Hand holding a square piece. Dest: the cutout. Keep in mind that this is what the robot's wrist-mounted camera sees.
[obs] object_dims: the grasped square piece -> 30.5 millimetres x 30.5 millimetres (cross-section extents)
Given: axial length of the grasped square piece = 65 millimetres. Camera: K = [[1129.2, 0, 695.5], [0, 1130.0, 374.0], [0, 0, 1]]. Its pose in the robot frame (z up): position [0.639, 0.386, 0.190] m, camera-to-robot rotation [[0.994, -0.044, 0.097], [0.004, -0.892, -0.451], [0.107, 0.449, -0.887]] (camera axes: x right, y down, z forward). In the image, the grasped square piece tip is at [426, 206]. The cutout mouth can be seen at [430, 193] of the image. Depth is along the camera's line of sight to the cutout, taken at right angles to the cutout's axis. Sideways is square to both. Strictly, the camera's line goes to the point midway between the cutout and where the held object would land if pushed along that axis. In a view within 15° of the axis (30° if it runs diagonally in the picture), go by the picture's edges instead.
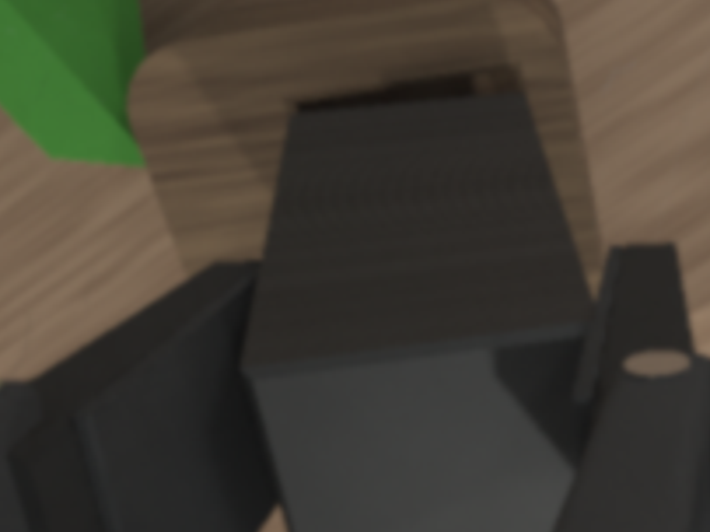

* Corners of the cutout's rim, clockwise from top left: [292, 104], [514, 69], [556, 274], [352, 307]
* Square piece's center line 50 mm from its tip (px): [442, 399]
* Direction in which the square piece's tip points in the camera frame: [-0.23, -0.52, 0.82]
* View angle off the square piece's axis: 23.4 degrees
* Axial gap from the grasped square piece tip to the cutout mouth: 5.8 mm
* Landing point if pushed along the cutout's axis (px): [430, 193]
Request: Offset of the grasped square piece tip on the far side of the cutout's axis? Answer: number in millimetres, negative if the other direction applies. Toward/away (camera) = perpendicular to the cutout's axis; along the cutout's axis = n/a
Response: 0.0
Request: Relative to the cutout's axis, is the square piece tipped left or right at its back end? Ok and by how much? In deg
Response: Right, 8.8 degrees
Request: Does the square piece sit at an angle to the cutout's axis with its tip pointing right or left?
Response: Left
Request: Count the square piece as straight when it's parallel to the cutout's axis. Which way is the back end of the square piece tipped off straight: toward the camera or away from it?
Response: The back end is tipped away from the camera.
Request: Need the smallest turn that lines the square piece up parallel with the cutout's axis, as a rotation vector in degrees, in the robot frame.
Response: [-6, -7, 0]
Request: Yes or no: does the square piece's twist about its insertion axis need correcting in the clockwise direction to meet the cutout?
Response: No
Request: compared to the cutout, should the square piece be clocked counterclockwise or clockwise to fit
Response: counterclockwise
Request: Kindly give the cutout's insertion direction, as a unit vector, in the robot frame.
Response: [0.00, 0.00, -1.00]
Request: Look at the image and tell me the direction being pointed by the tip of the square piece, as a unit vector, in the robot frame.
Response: [-0.13, 0.10, -0.99]
